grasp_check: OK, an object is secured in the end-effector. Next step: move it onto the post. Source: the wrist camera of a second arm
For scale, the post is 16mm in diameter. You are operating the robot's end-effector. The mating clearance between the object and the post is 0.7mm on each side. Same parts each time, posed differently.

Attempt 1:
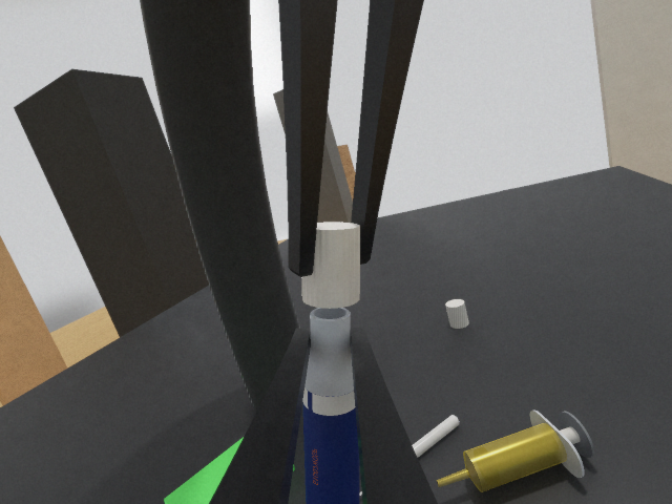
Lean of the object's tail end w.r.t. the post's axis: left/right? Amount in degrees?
0°
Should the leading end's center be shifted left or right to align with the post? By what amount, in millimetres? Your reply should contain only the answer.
left, 0.4 mm
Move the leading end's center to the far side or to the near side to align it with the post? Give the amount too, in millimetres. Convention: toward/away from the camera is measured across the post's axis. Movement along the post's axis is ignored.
far side, 2.1 mm
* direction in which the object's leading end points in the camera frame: [0.01, 0.98, 0.20]

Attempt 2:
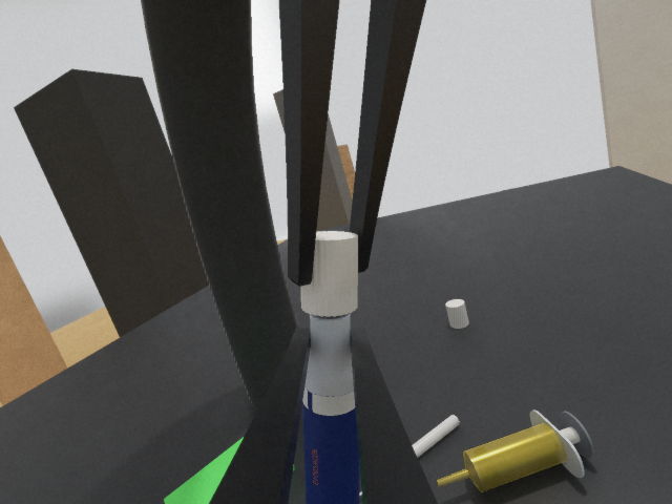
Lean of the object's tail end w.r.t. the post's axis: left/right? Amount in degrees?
0°
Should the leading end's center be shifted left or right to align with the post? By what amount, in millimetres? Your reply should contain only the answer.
right, 0.2 mm
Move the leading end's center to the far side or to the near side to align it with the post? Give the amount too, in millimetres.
0.0 mm
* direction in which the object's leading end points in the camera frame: [0.01, 0.98, 0.20]

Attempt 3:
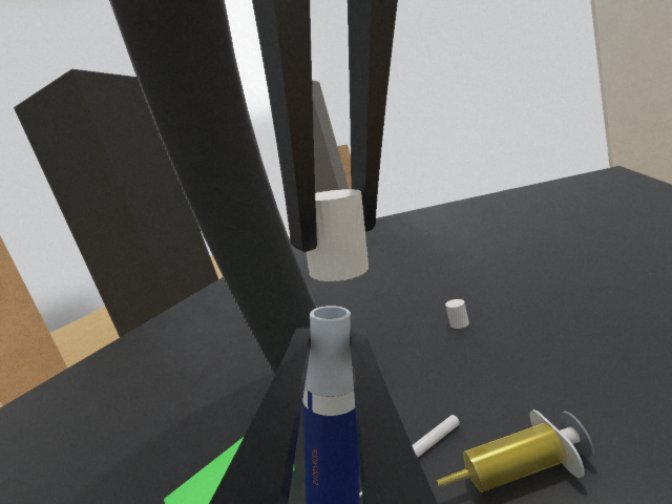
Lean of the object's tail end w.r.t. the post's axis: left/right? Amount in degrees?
left, 6°
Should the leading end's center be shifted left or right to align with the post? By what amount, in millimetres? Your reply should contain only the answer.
left, 3.6 mm
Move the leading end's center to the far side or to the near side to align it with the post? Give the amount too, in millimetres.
far side, 4.5 mm
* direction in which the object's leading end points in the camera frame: [0.12, 0.95, 0.29]

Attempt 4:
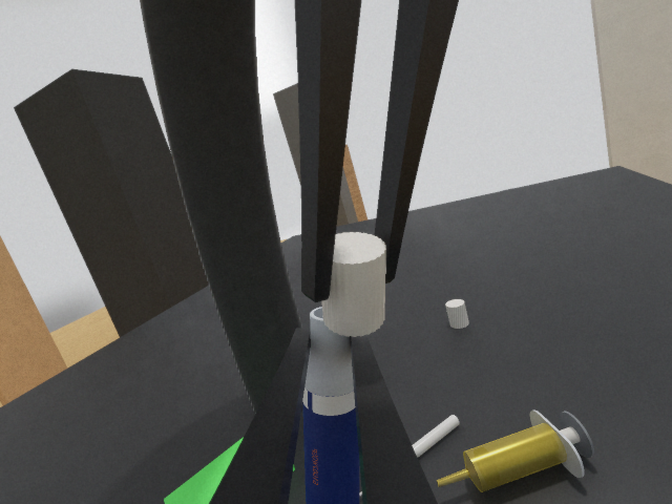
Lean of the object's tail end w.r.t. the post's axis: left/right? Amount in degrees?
left, 2°
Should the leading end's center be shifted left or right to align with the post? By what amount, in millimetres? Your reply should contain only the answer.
left, 8.9 mm
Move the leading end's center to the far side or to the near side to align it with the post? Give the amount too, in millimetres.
far side, 12.1 mm
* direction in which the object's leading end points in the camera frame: [0.05, 0.88, 0.47]

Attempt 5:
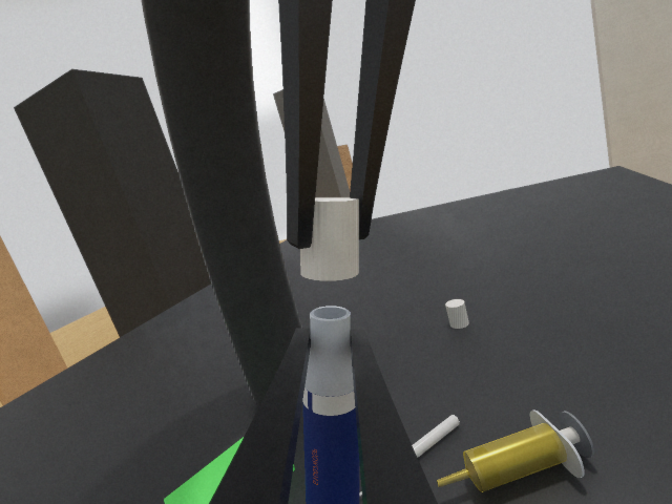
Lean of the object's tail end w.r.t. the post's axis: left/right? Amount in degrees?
0°
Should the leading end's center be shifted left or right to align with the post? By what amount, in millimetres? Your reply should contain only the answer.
0.0 mm
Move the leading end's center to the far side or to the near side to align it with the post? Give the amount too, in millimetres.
0.0 mm
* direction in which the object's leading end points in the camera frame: [0.01, 0.98, 0.20]

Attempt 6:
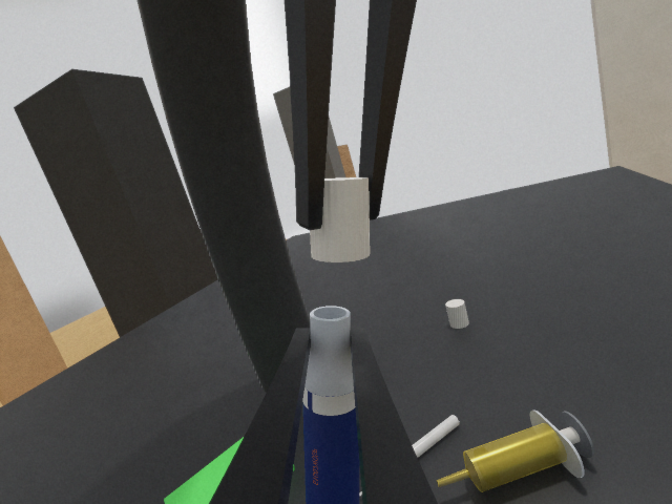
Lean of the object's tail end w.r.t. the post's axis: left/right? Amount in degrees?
left, 2°
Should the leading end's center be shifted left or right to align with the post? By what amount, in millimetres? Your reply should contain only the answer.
left, 4.2 mm
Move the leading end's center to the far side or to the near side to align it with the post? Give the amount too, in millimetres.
far side, 1.7 mm
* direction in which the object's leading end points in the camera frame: [0.04, 0.97, 0.23]

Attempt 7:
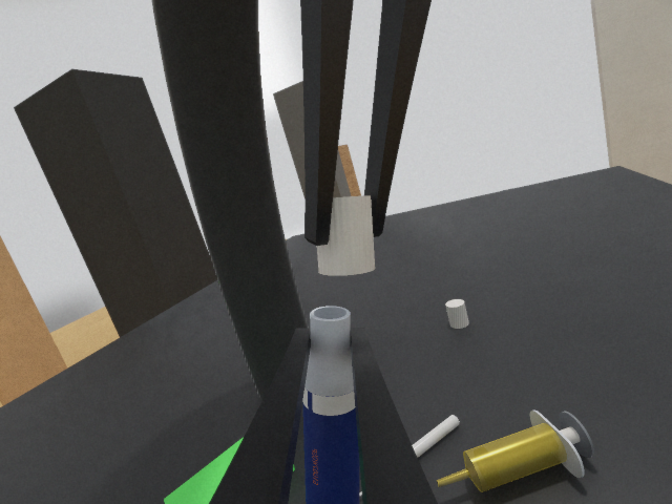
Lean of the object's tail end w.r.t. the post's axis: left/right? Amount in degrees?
left, 4°
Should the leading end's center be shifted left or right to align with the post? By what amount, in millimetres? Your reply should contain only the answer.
left, 6.7 mm
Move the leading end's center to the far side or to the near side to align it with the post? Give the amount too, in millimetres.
near side, 2.8 mm
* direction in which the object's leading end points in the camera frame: [0.07, 0.99, 0.12]

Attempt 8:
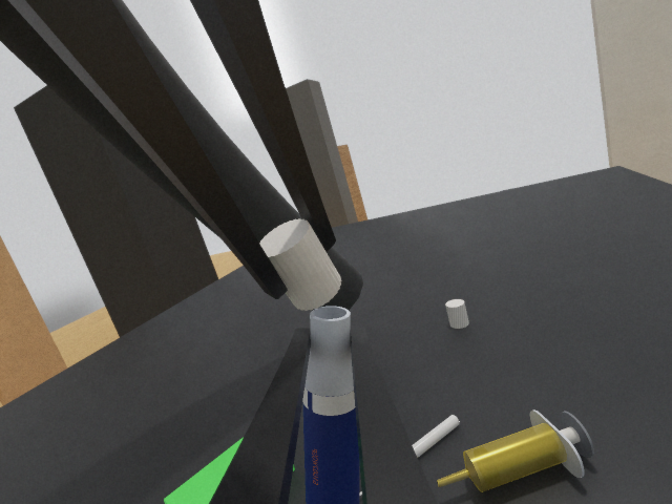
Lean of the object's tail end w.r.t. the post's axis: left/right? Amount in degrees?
left, 25°
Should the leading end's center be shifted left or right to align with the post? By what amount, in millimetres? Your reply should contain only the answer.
right, 5.1 mm
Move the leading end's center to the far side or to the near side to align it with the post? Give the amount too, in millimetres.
near side, 7.0 mm
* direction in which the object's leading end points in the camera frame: [0.42, 0.74, 0.52]
